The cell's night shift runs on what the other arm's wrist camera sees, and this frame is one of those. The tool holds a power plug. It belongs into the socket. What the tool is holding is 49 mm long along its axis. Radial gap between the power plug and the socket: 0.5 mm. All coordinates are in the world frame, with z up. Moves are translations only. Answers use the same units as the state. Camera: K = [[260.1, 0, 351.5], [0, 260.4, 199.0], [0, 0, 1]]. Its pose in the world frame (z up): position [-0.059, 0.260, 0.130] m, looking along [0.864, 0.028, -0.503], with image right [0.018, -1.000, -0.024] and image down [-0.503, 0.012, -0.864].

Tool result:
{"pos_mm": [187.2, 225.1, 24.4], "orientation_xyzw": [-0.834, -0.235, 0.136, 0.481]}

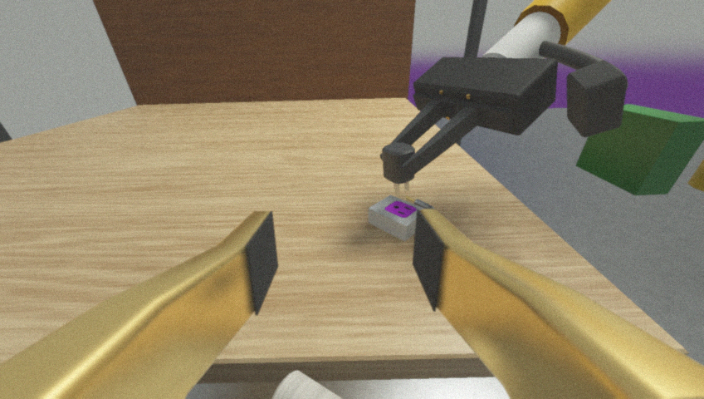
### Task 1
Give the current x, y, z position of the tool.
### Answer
[187.2, 225.1, 24.4]
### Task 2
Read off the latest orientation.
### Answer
[-0.834, -0.235, 0.136, 0.481]
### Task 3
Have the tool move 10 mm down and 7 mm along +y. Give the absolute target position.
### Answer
[187.2, 232.1, 14.4]
